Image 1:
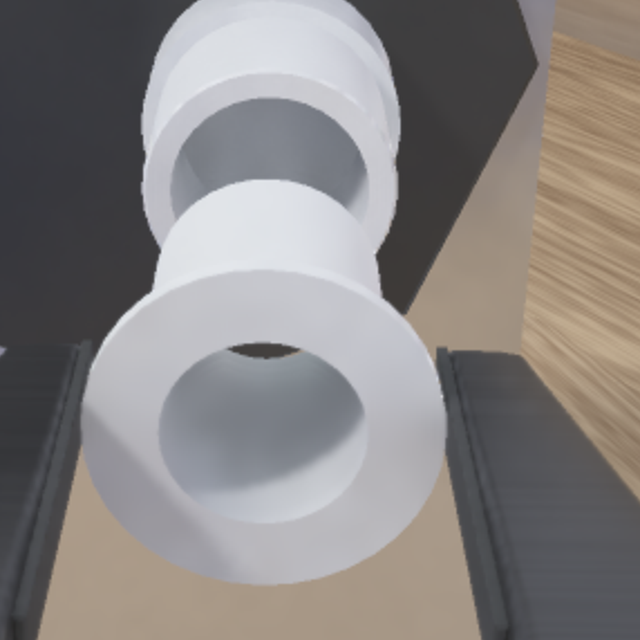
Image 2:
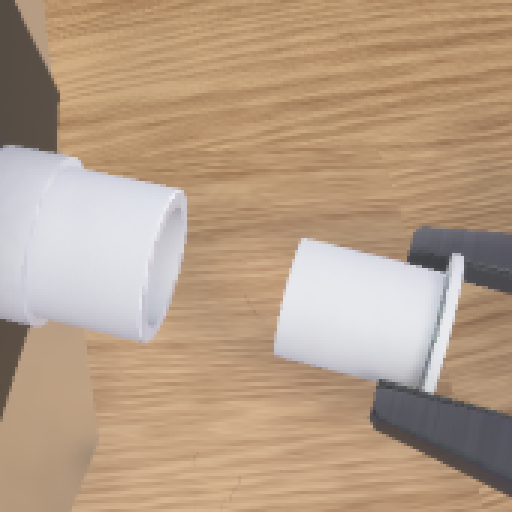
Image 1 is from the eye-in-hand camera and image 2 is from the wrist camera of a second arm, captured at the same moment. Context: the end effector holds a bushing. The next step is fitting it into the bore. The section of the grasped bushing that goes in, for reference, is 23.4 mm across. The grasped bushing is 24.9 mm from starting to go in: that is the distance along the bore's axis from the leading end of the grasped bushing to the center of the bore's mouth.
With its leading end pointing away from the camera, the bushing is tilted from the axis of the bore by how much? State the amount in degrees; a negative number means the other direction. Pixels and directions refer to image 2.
0.3
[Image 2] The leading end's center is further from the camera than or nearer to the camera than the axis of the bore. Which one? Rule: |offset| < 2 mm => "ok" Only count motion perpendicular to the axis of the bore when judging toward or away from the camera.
ok
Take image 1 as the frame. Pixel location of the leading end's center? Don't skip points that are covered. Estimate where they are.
(267, 282)
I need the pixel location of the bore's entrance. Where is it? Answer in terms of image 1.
(269, 192)
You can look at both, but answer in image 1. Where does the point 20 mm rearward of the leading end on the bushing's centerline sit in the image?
(264, 376)
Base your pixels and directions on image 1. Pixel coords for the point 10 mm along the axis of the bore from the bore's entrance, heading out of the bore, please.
(268, 226)
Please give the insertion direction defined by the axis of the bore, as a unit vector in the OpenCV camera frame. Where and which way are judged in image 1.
[0.02, -0.42, 0.91]
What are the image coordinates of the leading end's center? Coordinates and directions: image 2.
(289, 297)
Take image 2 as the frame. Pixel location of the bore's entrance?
(164, 266)
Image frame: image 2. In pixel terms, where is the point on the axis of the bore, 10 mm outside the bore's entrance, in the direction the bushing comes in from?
(214, 278)
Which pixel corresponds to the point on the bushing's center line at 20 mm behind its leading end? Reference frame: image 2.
(391, 322)
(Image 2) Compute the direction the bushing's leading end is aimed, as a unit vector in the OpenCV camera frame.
[-0.96, -0.26, 0.15]
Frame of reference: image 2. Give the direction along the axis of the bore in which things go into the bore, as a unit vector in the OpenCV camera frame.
[-0.96, -0.26, 0.14]
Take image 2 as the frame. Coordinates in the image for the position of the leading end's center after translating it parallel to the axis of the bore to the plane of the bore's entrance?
(164, 267)
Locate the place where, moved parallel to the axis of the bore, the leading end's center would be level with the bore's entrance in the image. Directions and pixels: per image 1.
(269, 192)
